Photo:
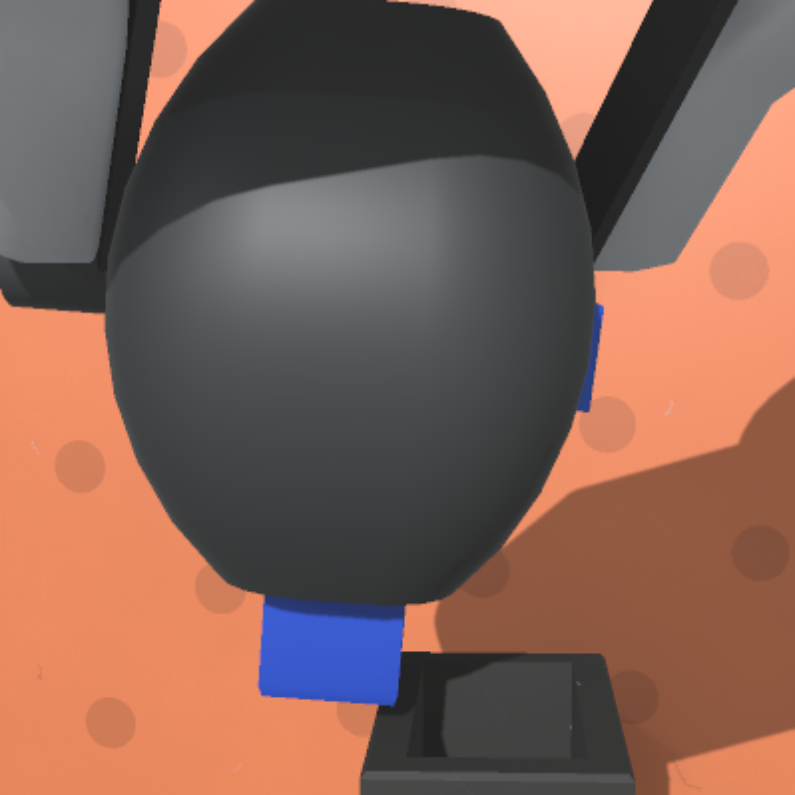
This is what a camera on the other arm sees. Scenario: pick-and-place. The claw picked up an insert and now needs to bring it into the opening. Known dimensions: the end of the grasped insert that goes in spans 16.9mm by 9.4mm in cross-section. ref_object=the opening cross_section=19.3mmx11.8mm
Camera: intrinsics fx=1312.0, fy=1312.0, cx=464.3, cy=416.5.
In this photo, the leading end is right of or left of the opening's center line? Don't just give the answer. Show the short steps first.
Leading end at [336, 662], opening at [497, 705]
Gap along the axis ≈ 2.2 mm
Pushed straight in, it lands at [337, 690]
Its miss has a component of 160.2 px left
Scale that way ≈ 13.68 px/mm
Offset = 160.2 / 13.68 = 11.7 mm
Answer: left
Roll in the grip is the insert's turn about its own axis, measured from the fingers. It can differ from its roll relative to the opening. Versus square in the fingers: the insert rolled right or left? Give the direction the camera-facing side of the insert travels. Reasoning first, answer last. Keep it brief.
Across its leading end, its midline runs from [276, 657] to [397, 666]
Square in the fingers, that would run from [278, 665] to [393, 658]
So it's rolled about 23° left
Answer: left
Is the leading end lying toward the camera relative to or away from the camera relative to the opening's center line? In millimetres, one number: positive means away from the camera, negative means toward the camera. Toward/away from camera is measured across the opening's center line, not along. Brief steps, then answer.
Leading end at [336, 662], opening at [497, 705]
Gap along the axis ≈ 2.2 mm
Pushed straight in, it lands at [337, 690]
Its miss has a component of 16.8 px away from the camera
Scale that way ≈ 4.76 px/mm
Offset = 16.8 / 4.76 = 3.5 mm
Answer: 3.5
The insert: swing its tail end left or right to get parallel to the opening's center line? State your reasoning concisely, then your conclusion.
Leading end at [336, 662]
30 mm back along its center line: [366, 255]
If it were straight, that would be at [332, 254]
The difference has a component of 34.9 px right
At about 14.14 px/mm, that's 34.9 / 14.14 = 2.5 mm
Its tail end leans asin(2.5 / 30) = 5° that way, so its leading end points left
Answer: left
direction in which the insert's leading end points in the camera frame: [-0.08, 0.99, 0.14]
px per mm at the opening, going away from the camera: 5.0
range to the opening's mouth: 9.7 cm
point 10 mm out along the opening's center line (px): [498, 569]
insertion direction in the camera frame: [0.00, 0.99, 0.14]
